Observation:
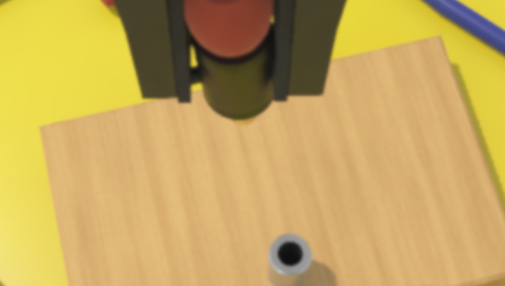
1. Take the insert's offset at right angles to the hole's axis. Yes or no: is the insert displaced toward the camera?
No

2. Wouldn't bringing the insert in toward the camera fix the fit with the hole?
Yes

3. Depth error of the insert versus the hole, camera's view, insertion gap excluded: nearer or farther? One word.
farther

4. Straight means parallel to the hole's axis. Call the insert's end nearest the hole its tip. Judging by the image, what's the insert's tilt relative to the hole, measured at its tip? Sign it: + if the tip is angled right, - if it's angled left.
2°

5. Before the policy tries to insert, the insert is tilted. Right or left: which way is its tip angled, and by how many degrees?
Right, 2 degrees

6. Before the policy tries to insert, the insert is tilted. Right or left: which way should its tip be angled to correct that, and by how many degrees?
Left, 2 degrees

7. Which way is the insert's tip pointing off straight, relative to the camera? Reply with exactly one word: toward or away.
away

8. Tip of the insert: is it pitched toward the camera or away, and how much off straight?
Away, 4°

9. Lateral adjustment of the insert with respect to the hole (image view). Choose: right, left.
Right

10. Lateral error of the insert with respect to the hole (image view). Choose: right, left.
Left
